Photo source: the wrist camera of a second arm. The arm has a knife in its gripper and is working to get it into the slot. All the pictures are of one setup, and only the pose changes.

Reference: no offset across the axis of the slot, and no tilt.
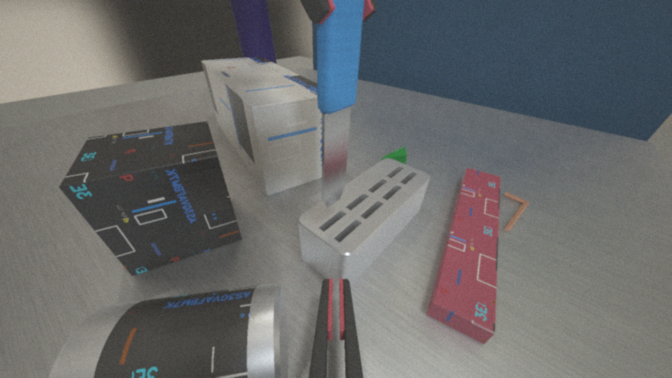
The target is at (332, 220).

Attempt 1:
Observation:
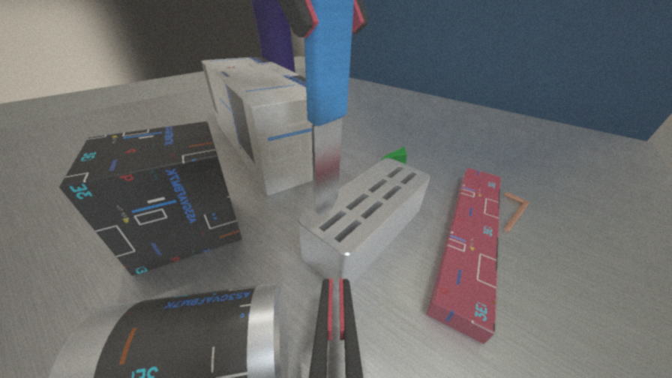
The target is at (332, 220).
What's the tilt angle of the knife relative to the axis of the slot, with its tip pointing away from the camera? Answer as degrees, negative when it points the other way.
0
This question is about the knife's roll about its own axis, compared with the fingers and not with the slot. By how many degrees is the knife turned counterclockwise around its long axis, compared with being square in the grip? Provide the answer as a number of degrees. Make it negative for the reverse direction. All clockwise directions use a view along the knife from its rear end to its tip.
4
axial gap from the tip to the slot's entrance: 10 mm

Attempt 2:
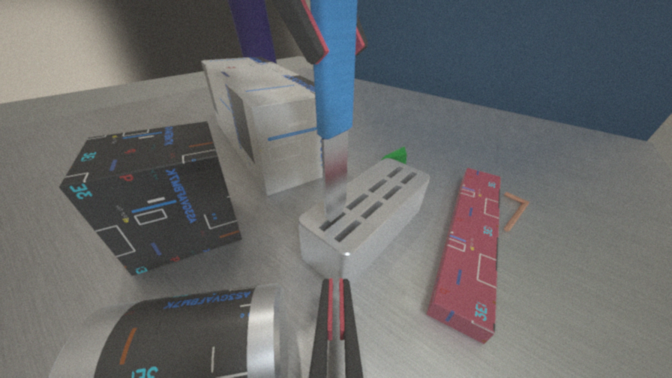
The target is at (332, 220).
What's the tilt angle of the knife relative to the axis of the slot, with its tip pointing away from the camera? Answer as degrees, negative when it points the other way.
-1
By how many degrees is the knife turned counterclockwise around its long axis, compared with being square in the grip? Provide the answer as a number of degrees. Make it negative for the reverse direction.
0
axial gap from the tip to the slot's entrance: 2 mm

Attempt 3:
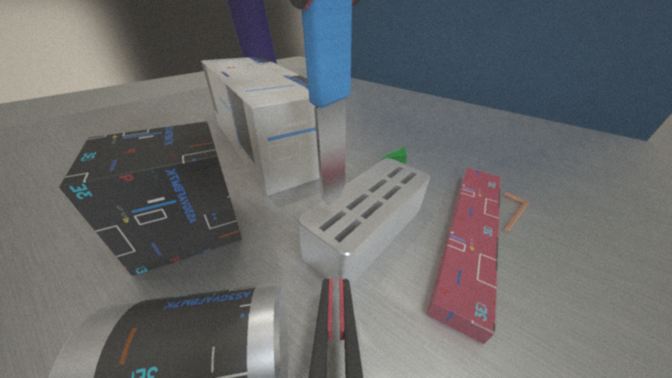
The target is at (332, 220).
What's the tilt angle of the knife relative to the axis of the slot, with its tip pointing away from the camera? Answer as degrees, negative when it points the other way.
1
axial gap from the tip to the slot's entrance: 19 mm

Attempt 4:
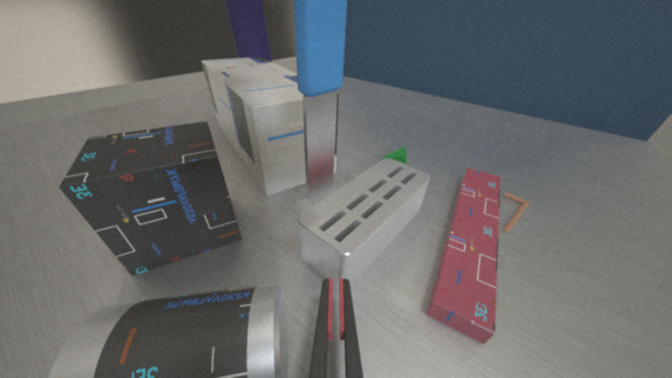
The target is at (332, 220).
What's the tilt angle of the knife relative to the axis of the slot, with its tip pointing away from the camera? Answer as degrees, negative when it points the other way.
-1
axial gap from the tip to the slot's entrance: 24 mm
